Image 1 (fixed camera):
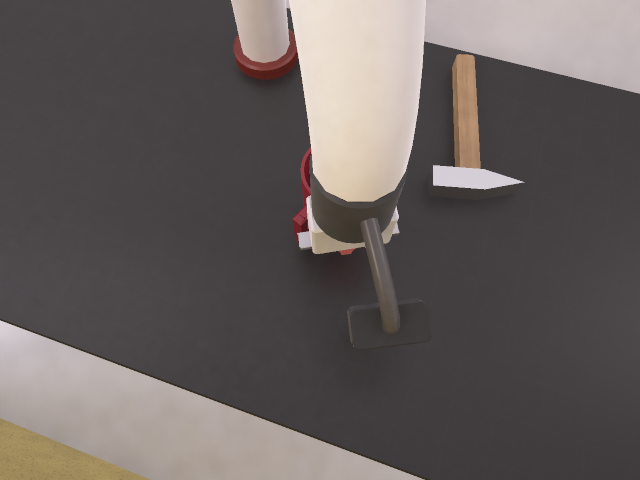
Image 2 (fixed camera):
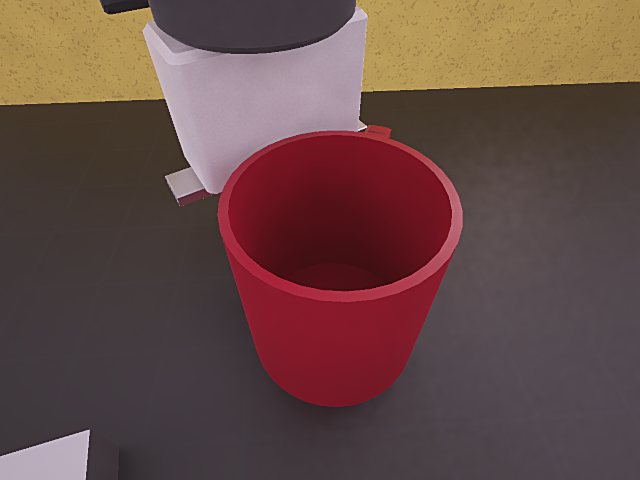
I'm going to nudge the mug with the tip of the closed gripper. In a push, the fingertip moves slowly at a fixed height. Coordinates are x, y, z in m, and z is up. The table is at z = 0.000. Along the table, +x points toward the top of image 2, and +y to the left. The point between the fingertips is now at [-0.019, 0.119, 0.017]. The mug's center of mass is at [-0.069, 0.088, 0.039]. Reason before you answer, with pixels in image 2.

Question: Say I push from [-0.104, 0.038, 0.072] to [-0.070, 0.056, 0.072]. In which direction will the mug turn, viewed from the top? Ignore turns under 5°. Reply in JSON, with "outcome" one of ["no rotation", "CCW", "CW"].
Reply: Center of mass: [339, 273]
Path: [489, 299] to [422, 227]
Looking along the push, its line passes 0.028 m right of the center of mass.
Pushing on the right turns it counterclockwise.
Answer: {"outcome": "CCW"}
